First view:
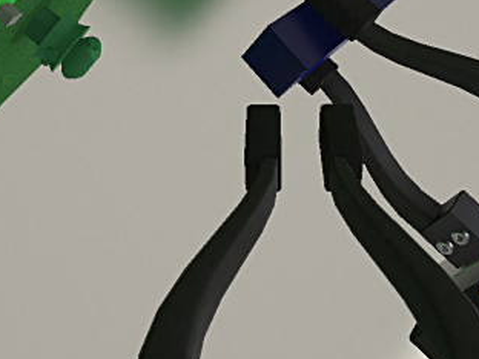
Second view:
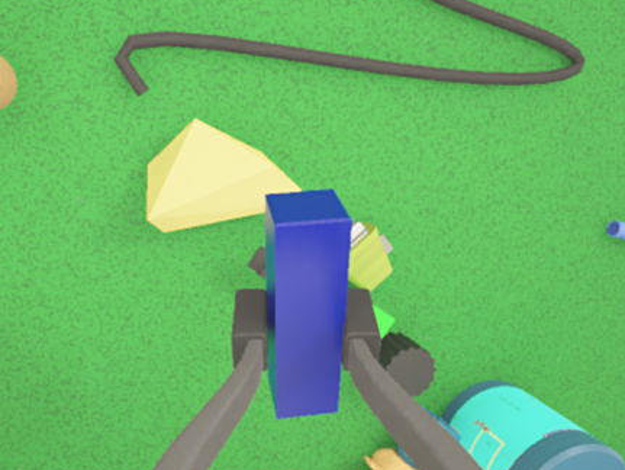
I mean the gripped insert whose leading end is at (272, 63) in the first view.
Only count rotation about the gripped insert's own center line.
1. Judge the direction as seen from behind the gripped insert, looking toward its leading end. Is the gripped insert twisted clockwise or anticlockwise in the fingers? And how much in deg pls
8° anticlockwise
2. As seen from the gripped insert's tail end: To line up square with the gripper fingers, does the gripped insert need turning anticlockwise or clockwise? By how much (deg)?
8° clockwise
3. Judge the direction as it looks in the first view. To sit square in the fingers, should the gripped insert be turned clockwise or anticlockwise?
Anticlockwise
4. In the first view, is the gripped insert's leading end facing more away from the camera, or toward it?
Toward
